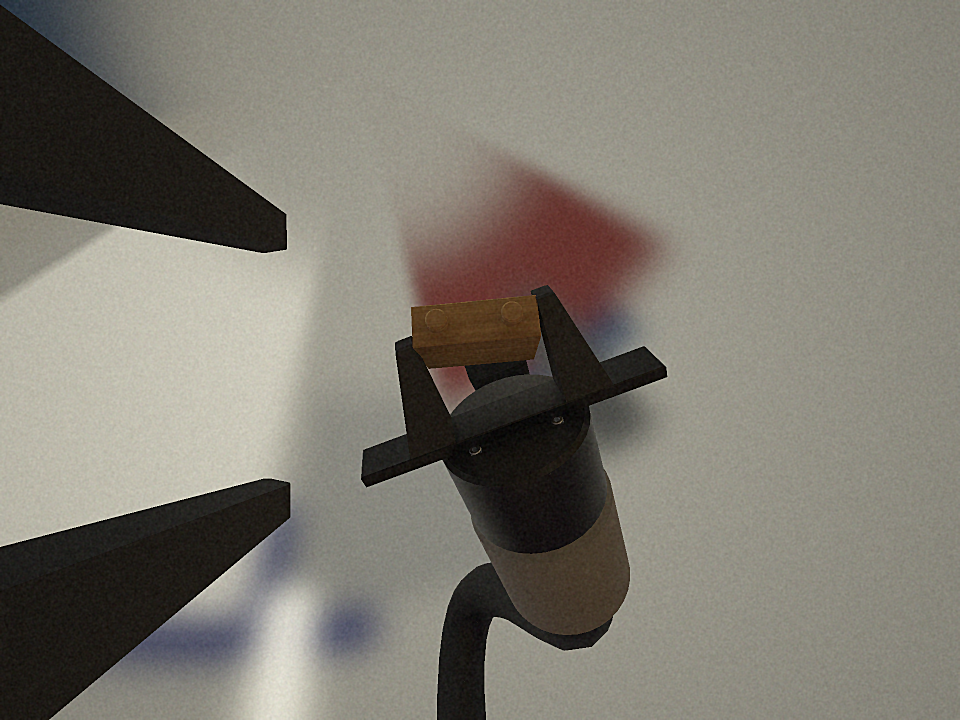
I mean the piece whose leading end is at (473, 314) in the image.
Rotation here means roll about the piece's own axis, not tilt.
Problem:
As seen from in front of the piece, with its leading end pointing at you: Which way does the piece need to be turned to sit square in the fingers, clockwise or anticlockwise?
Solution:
Anticlockwise
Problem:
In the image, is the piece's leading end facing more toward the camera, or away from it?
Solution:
Toward
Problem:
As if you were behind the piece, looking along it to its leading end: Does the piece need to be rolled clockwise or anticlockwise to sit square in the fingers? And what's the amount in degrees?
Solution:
15.0° clockwise
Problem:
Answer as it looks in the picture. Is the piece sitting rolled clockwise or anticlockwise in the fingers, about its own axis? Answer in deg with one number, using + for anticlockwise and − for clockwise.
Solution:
-15.0
